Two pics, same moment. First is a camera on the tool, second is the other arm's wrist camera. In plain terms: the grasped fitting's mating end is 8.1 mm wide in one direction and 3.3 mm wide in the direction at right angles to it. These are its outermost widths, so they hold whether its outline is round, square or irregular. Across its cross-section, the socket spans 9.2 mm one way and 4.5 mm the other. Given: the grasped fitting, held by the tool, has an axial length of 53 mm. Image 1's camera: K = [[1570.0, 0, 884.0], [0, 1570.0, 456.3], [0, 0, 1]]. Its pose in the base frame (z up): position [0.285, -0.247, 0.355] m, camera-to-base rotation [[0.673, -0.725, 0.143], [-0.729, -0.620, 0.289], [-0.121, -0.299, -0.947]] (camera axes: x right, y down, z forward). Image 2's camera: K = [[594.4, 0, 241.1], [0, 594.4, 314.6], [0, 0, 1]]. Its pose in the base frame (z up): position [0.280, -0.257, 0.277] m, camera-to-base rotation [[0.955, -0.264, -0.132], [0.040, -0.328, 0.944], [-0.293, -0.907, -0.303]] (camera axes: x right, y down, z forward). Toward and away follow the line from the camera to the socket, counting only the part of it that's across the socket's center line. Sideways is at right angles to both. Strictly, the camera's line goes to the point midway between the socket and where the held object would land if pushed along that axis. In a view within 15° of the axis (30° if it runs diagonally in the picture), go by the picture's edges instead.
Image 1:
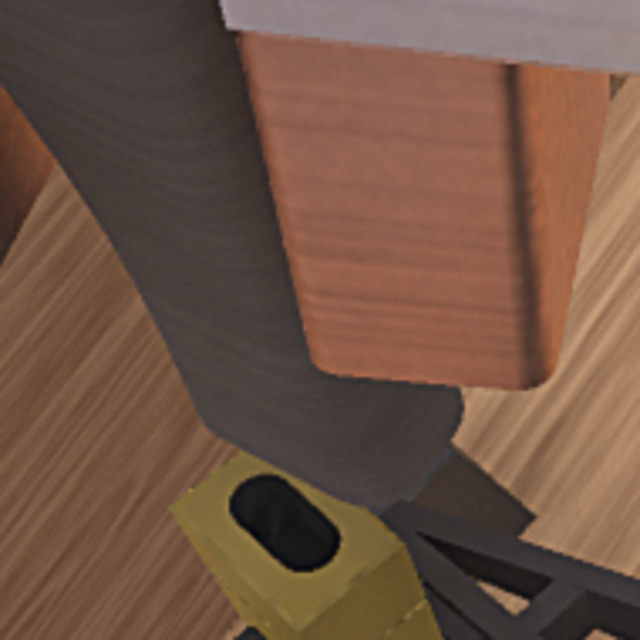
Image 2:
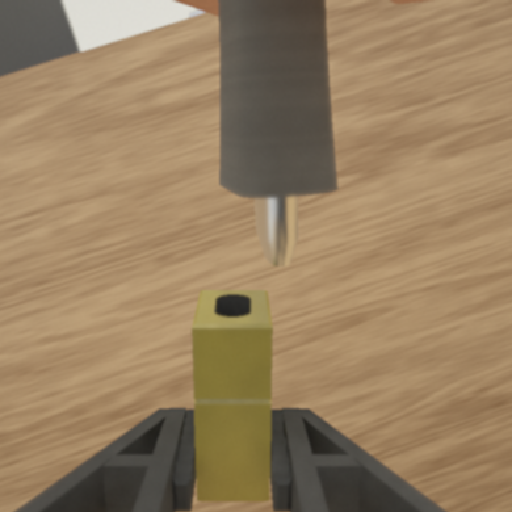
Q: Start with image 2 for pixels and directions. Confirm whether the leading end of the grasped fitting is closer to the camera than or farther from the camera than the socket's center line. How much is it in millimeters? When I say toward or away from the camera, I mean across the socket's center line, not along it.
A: 4.0 mm closer

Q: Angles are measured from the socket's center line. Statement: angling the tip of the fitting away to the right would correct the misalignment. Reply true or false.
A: false

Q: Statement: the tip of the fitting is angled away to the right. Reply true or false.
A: true

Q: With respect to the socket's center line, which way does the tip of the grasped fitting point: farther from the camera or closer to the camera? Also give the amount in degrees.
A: 1° farther

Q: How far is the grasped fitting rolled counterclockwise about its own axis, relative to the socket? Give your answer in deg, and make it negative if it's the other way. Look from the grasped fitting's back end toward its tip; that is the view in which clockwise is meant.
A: 14

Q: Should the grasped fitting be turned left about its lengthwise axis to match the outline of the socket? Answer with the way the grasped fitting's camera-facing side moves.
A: Yes

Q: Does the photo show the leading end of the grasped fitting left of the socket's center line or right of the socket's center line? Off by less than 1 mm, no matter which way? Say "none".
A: Right

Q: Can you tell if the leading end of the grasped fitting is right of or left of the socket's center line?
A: Right

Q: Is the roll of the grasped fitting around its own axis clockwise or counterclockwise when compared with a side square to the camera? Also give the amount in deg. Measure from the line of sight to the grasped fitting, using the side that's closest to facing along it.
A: 16° counterclockwise

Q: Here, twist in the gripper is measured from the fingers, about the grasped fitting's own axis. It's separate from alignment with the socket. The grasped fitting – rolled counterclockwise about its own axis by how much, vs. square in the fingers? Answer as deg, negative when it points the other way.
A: -25
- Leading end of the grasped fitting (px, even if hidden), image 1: (363, 464)
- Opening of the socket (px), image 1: (284, 522)
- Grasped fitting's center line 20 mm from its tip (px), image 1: (276, 298)
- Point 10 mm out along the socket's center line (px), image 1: (245, 449)
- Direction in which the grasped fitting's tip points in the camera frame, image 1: [-0.06, 0.46, 0.89]
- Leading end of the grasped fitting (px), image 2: (277, 260)
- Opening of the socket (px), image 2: (233, 305)
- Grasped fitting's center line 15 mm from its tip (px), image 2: (272, 120)
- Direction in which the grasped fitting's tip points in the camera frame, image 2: [0.05, 0.94, 0.34]
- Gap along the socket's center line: 6.6 mm
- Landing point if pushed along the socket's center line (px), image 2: (276, 316)
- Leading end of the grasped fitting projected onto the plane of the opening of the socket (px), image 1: (382, 511)
